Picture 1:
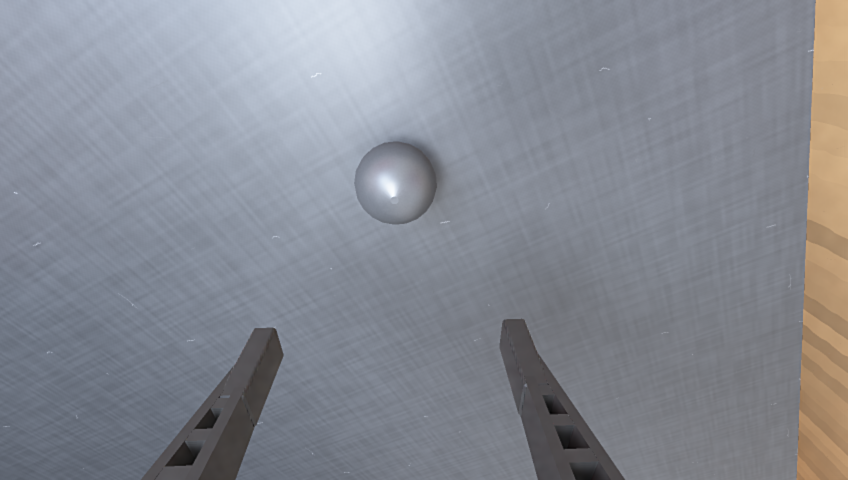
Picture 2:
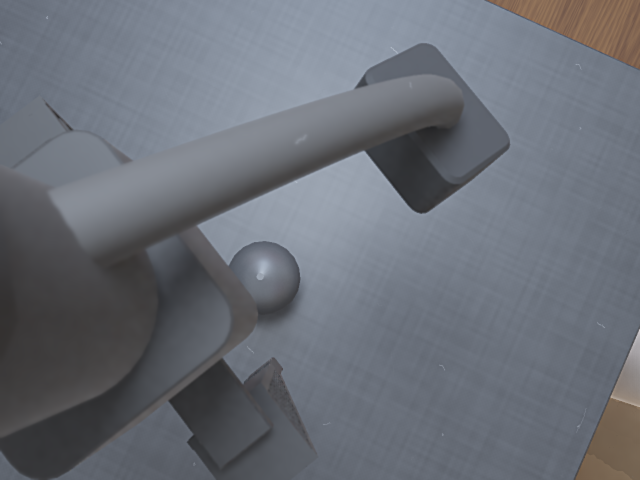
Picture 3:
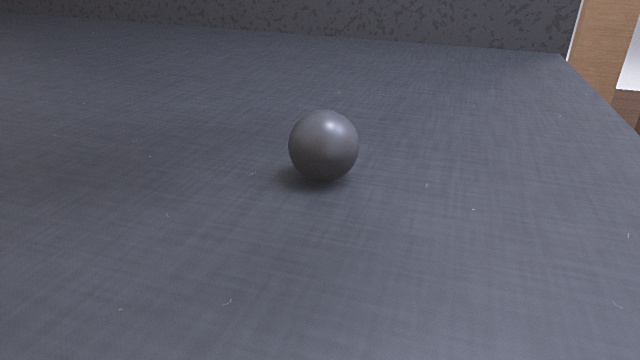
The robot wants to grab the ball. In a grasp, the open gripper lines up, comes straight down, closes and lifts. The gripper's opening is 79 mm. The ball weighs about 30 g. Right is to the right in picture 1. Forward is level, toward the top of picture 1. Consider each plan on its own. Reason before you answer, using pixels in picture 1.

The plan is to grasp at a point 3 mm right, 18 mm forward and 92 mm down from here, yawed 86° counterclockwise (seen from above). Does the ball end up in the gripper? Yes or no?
Open fingertips: (400, 253) and (405, 120)
Their height above the table: 27 mm
Way in: clear.
The fingers overlap it by 19 mm from their tips.
Width at the pads: 44 mm
Once gripped, the pads press on it about 10° from head-on.
Weight: about 30 g
Center of mass: (395, 183), 4 mm horizontally from the middle of where it's gripped
The pads can hold that.
Answer: Yes

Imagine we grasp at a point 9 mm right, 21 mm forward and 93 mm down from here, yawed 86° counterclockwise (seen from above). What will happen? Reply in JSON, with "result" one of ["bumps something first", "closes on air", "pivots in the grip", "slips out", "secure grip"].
Open fingertips: (411, 248) and (417, 113)
Their height above the table: 27 mm
Way in: clear.
The fingers overlap it by 18 mm from their tips.
Width at the pads: 43 mm
Once gripped, the pads press on it about 15° from head-on.
Weight: about 30 g
Center of mass: (395, 183), 10 mm horizontally from the middle of where it's gripped
The pads can hold that.
Answer: {"result": "secure grip"}

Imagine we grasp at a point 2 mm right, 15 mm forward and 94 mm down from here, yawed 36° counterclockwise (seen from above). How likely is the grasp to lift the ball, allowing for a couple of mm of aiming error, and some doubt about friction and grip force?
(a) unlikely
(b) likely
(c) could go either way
Open fingertips: (350, 233) and (459, 154)
Their height above the table: 25 mm
Way in: clear.
The fingers overlap it by 20 mm from their tips.
Width at the pads: 45 mm
Once gripped, the pads press on it about 10° from head-on.
Weight: about 30 g
Center of mass: (395, 183), 7 mm horizontally from the middle of where it's gripped
The pads can hold that.
Answer: b
